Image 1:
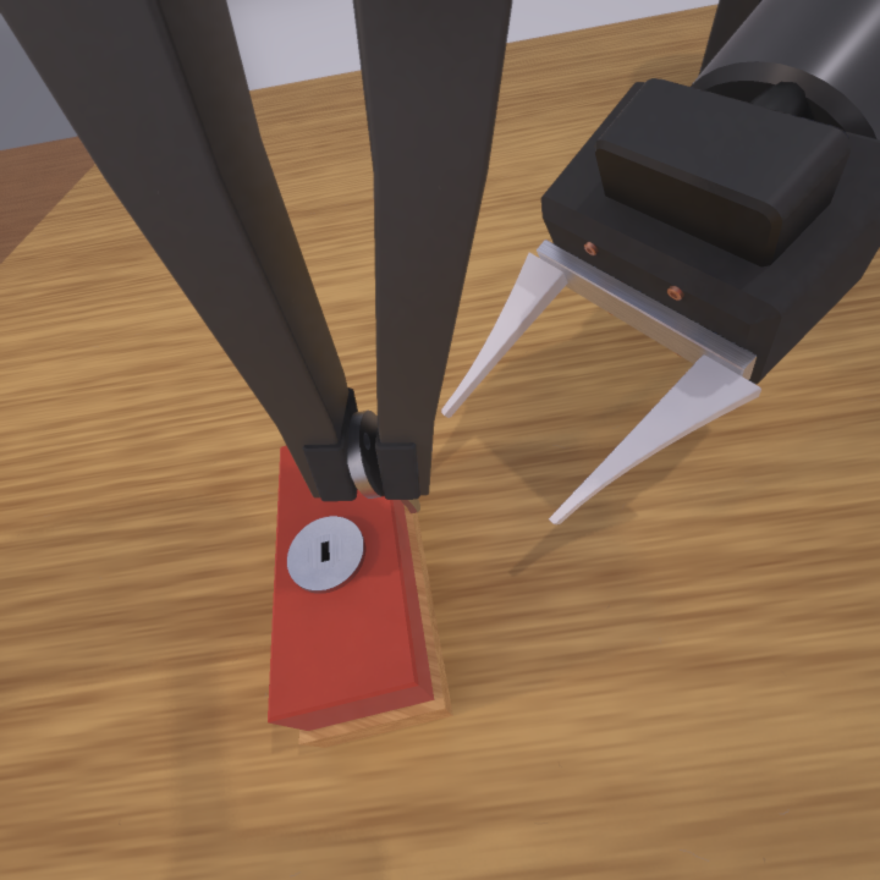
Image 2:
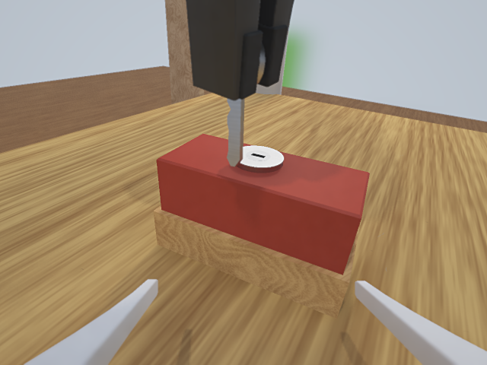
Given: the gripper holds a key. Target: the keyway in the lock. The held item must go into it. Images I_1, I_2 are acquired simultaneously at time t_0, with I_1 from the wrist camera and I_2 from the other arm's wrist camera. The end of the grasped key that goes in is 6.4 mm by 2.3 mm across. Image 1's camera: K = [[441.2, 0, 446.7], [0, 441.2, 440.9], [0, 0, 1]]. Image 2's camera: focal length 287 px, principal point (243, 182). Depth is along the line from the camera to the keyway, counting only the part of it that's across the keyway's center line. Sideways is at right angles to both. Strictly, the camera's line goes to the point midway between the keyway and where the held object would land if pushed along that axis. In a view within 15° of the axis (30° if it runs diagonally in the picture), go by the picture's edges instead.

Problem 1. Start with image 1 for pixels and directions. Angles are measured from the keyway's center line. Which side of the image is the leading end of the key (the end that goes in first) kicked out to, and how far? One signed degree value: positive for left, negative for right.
-10°

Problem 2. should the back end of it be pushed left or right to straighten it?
right

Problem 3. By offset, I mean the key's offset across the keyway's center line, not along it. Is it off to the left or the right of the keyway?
right

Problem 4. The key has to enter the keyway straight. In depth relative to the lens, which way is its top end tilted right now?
Toward the lens

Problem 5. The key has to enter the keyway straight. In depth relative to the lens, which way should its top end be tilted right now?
Away from the lens
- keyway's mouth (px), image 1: (325, 551)
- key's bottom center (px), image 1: (416, 507)
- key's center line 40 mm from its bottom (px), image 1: (367, 450)
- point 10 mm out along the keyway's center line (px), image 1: (314, 538)
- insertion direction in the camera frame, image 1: [0.12, 0.60, 0.79]
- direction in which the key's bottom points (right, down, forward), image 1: [0.24, 0.48, 0.85]
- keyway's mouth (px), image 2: (258, 155)
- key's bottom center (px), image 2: (234, 165)
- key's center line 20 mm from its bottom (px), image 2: (235, 113)
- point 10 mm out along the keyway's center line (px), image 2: (259, 136)
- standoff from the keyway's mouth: 9.3 mm
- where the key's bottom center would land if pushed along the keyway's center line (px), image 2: (233, 186)
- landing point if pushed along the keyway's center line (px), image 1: (421, 521)

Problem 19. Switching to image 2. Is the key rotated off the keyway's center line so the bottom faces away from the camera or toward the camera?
toward
